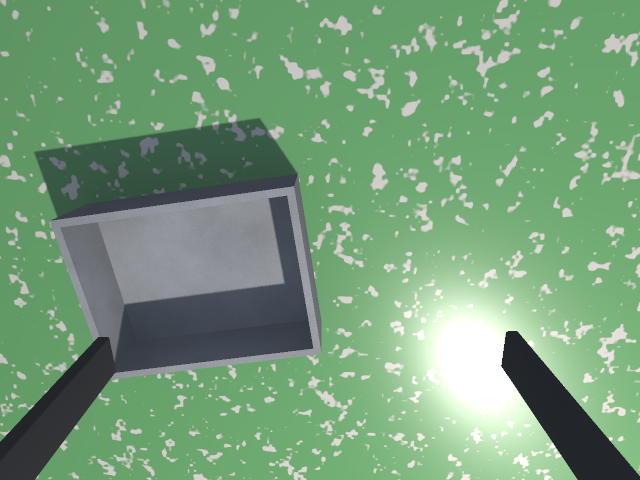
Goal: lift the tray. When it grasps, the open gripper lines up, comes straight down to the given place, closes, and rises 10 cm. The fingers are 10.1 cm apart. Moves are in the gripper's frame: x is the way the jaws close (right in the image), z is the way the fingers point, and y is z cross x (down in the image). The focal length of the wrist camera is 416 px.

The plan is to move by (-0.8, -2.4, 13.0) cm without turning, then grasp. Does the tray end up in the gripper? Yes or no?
No

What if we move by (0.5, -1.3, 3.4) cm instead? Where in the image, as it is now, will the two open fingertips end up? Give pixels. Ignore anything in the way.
(170, 260) and (479, 255)

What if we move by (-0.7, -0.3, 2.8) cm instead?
(131, 294) and (444, 290)

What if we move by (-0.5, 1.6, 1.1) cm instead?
(123, 377) and (461, 373)

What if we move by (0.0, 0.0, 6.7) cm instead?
(190, 259) and (434, 255)

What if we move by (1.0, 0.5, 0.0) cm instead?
(153, 368) and (536, 362)

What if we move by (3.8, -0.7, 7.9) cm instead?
(284, 233) and (517, 230)
